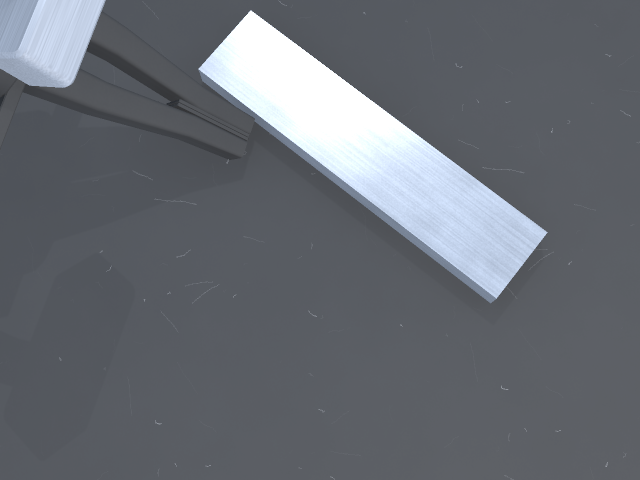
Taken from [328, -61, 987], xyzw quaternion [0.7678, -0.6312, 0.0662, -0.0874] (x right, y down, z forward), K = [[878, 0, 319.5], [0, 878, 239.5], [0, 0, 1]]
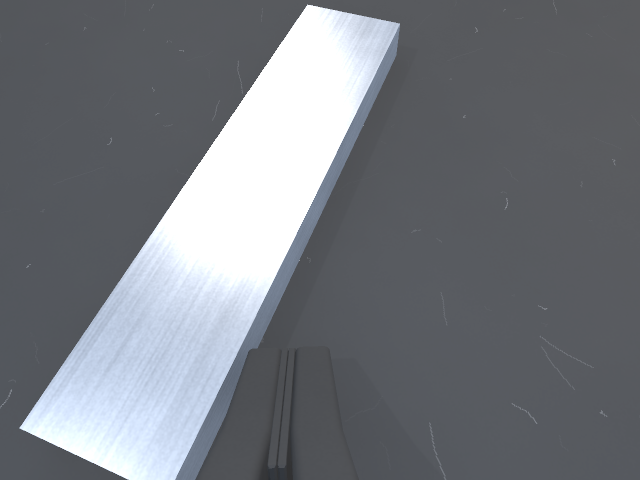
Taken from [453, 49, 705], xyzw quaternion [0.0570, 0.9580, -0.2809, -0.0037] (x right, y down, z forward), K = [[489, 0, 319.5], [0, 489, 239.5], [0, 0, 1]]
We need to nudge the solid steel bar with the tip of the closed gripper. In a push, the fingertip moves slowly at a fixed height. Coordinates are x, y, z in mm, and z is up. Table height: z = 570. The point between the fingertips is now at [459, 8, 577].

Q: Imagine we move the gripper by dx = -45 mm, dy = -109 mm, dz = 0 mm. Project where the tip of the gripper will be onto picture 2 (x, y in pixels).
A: [383, 81]

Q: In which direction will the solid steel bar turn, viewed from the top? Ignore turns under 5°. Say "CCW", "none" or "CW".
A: none
